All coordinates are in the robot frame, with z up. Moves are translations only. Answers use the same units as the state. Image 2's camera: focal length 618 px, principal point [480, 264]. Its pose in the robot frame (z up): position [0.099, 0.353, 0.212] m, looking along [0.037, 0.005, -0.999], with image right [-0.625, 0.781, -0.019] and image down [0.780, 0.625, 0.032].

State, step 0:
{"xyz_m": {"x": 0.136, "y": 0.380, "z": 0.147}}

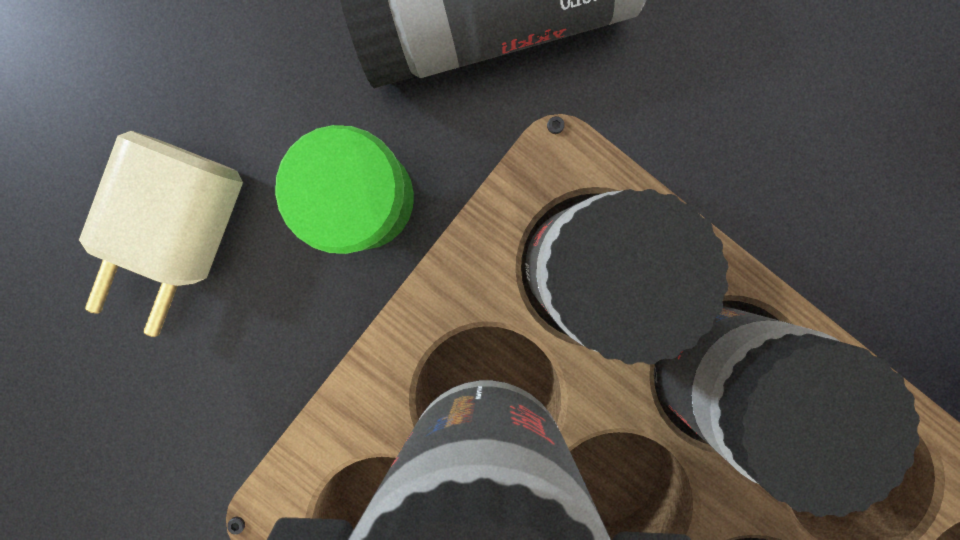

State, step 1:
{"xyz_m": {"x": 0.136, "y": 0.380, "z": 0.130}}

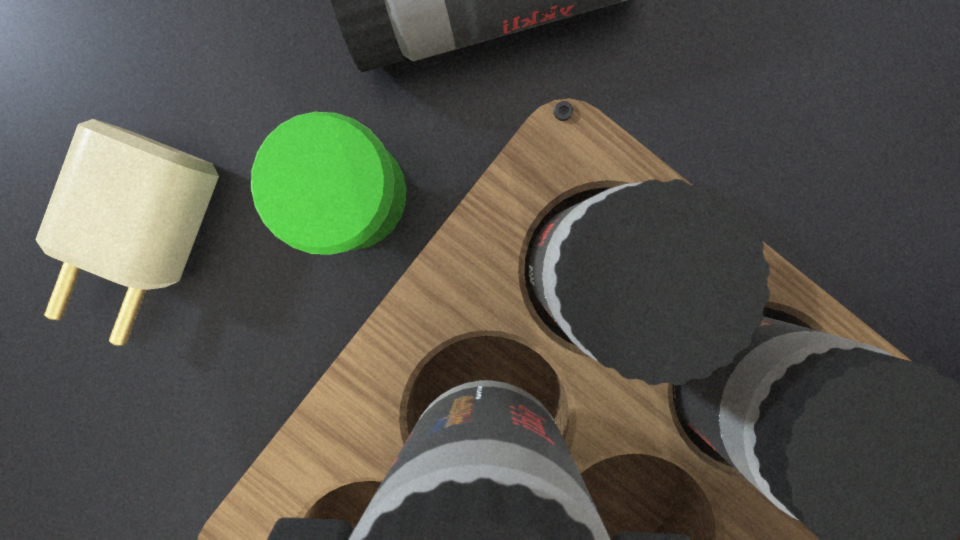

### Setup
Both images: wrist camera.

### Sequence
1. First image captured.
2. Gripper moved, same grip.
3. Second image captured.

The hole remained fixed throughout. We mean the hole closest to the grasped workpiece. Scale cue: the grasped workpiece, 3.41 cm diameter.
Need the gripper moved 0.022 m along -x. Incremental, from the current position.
{"x": -0.022, "y": 0.000, "z": 0.000}

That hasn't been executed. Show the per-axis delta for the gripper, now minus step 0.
{"x": 0.000, "y": 0.000, "z": -0.017}
